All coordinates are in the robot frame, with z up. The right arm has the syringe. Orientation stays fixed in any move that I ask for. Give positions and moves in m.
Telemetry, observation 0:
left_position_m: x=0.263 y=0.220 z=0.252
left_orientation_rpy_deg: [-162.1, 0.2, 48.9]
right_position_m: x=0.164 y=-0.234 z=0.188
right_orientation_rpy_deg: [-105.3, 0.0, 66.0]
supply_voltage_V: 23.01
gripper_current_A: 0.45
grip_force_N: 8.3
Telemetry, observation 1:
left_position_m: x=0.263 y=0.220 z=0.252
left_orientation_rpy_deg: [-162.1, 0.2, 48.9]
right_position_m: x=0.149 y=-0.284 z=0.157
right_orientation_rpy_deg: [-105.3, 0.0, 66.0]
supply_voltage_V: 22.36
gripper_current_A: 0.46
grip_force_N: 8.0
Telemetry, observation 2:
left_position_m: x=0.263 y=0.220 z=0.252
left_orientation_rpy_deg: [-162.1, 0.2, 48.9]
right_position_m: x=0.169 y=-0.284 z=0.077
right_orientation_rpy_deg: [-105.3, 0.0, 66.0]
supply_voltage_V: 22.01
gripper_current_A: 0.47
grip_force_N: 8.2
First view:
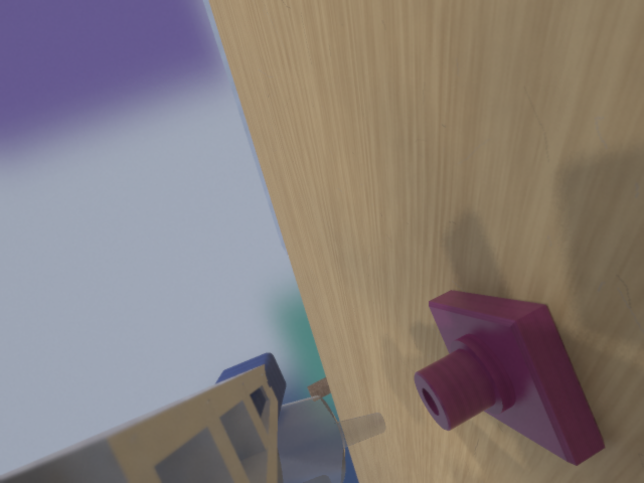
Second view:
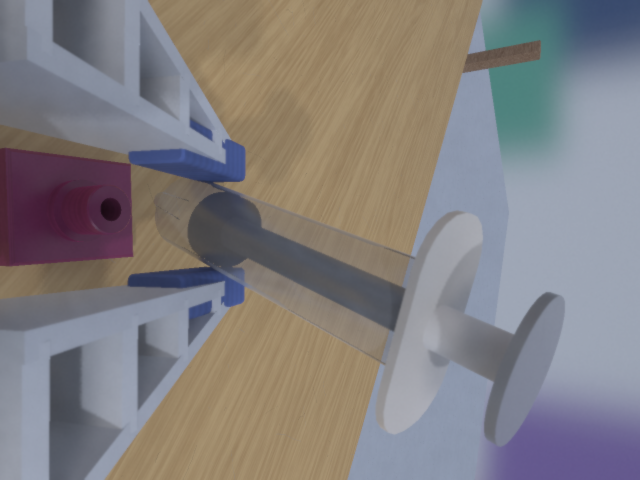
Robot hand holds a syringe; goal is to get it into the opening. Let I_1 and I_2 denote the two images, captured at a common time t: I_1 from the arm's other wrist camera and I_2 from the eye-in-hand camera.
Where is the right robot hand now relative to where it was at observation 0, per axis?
x=0.005 y=-0.050 z=-0.111
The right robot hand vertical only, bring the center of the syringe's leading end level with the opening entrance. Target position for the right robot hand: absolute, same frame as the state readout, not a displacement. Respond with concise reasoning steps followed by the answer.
Now at x=0.169 y=-0.284 z=0.077
Move by x=0.000 y=0.000 z=-0.010
x: 0.169 + 0.000 = 0.169
y: -0.284 + 0.000 = -0.284
z: 0.077 - 0.010 = 0.067
=> x=0.169 y=-0.284 z=0.067
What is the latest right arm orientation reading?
[-105.3, 0.0, 66.0]
